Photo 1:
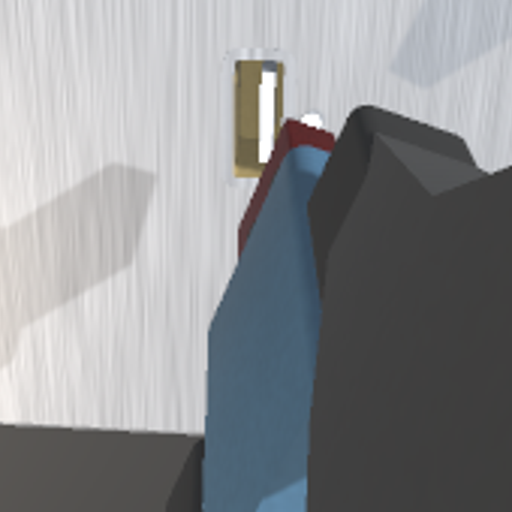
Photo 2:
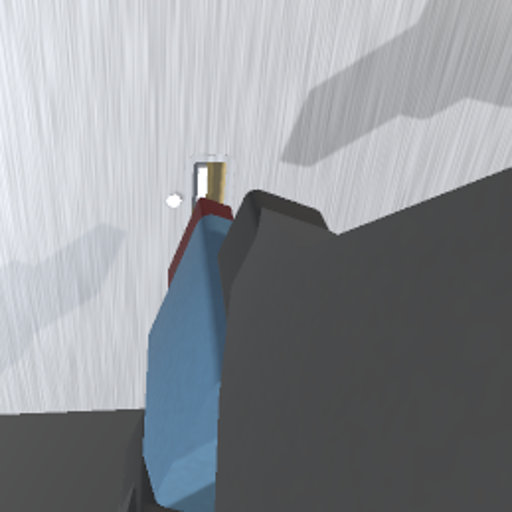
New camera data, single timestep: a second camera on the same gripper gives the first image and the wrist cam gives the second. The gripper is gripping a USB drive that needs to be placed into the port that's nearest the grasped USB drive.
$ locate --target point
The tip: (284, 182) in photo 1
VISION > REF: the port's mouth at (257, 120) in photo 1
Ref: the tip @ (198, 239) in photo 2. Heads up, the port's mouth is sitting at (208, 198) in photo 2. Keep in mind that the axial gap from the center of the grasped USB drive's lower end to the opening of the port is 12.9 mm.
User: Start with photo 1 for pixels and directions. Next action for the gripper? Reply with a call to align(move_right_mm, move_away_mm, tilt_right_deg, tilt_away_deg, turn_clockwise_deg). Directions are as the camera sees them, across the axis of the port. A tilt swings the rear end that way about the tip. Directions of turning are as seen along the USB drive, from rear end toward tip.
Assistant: align(-2.9, -1.1, -4, -5, -20)
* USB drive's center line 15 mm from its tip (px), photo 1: (294, 279)
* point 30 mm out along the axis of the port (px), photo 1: (241, 258)
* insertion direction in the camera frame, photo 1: [0.07, -0.40, 0.91]
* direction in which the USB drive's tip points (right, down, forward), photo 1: [0.00, -0.49, 0.87]
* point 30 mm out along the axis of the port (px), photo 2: (240, 332)
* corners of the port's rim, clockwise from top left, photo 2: (193, 162), (226, 161), (221, 232), (190, 233)
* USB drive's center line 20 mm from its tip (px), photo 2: (207, 329)
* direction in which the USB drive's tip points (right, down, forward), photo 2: [0.00, -0.49, 0.87]
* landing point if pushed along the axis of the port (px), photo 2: (189, 192)
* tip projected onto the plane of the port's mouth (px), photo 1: (286, 133)
